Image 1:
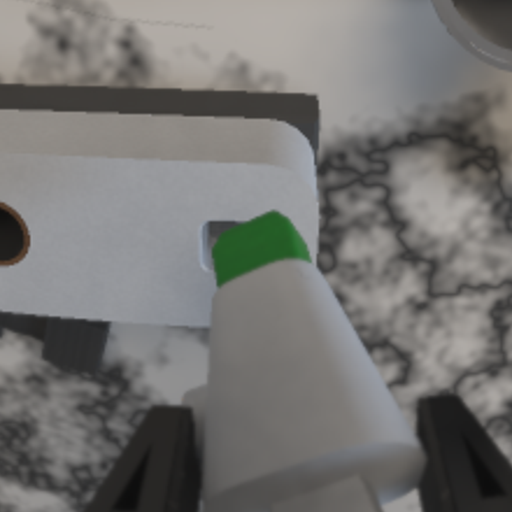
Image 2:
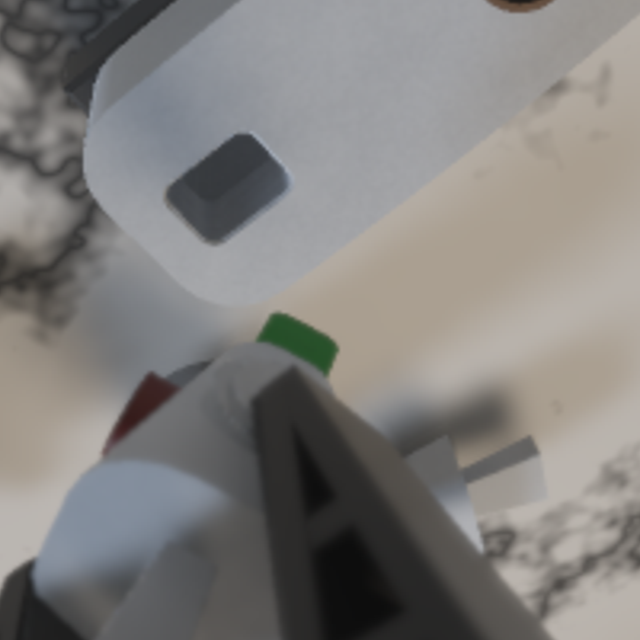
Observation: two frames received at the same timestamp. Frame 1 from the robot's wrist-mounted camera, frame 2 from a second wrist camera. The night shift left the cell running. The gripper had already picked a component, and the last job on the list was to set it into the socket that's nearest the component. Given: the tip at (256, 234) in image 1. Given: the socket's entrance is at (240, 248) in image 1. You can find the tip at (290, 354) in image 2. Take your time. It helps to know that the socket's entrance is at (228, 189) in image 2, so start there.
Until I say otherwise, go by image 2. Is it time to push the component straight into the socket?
Not yet. Tilt the component's back end 19° right and 10° to the far side, pivoting on its tip. Roll it 27° clockwise, as seen from its back end. Shift the component 3 mm left and 11 mm to the near side. Then push it straight in.

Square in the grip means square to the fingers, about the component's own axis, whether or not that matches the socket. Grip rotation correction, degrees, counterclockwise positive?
-21°
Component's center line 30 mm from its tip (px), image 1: (310, 457)
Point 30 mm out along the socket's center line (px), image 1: (226, 381)
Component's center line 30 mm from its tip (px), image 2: (188, 554)
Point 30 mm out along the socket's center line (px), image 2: (254, 360)
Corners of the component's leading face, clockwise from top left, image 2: (282, 311), (333, 338), (298, 396), (249, 370)
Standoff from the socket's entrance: 15 mm
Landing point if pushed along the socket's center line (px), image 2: (273, 272)
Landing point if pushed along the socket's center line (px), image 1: (260, 181)

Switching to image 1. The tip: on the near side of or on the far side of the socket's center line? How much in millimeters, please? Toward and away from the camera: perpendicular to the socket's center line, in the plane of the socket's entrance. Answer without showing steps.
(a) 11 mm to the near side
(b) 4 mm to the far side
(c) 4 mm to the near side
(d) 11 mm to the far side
a

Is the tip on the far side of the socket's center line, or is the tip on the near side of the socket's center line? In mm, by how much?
Near side, 11 mm

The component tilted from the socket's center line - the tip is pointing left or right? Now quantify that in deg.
Left, 13°
